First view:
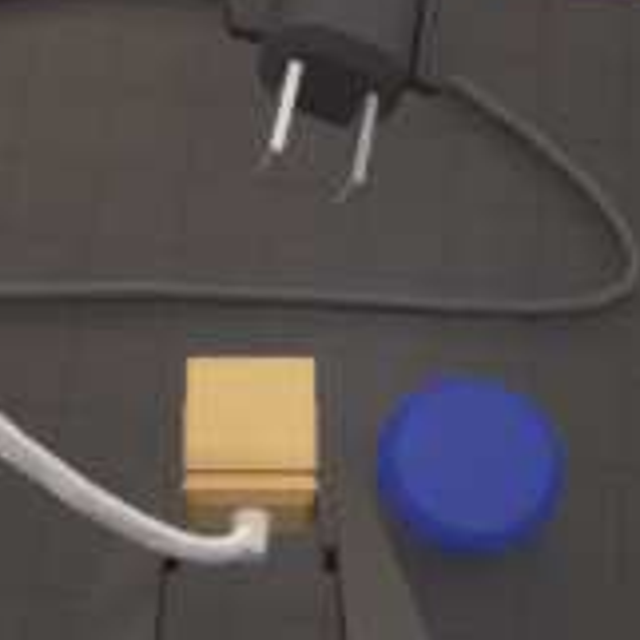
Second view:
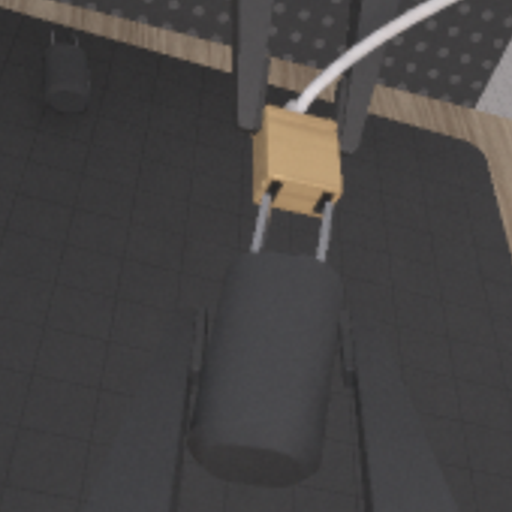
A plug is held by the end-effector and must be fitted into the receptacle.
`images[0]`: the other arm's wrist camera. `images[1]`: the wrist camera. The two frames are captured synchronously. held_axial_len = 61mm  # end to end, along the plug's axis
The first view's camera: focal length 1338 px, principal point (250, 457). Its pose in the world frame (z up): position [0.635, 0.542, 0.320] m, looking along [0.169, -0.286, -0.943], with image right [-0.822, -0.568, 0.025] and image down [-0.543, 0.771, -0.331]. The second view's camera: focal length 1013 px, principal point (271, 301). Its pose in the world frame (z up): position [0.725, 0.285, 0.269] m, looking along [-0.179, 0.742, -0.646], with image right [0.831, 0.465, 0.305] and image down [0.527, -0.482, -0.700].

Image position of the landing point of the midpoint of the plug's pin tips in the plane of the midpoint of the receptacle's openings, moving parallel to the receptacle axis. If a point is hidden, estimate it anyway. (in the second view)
(293, 132)
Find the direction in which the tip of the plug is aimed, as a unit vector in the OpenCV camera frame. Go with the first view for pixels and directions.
[-0.18, 0.85, -0.49]
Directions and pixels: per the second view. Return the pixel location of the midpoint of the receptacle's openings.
(297, 197)
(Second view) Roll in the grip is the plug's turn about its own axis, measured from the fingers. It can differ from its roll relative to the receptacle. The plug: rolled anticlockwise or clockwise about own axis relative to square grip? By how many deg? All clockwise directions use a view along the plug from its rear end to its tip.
clockwise, 0.1 degrees
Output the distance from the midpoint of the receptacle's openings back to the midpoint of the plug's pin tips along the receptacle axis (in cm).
2.13 cm
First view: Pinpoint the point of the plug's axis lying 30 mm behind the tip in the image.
(339, 35)
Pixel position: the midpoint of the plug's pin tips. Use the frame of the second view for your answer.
(297, 207)
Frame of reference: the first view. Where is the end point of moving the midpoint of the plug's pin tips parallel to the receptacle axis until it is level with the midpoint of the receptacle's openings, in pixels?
(312, 296)
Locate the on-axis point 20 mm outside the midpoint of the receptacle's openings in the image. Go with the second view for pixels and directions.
(301, 266)
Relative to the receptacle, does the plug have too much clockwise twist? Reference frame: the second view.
No.
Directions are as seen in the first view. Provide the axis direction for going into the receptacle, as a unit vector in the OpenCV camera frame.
[0.00, 0.86, -0.51]
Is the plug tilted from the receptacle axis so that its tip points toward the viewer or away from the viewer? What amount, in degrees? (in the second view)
away, 4.4 degrees
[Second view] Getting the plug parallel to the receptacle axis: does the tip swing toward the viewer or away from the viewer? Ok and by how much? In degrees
toward, 4.4 degrees
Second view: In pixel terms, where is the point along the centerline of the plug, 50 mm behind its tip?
(260, 413)
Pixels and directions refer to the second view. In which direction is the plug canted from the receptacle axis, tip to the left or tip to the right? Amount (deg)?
right, 9.5 degrees
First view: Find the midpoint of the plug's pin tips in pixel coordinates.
(308, 179)
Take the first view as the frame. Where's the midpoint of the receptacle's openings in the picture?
(250, 376)
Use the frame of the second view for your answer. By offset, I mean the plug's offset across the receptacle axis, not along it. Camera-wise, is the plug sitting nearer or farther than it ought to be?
nearer
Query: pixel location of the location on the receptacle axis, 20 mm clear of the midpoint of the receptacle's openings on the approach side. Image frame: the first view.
(250, 271)
